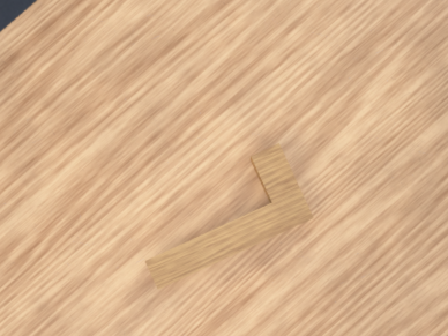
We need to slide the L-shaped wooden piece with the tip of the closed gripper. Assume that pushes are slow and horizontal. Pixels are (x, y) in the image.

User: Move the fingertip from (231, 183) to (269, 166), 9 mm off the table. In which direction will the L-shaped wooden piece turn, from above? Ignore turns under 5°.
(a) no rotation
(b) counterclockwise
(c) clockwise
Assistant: c
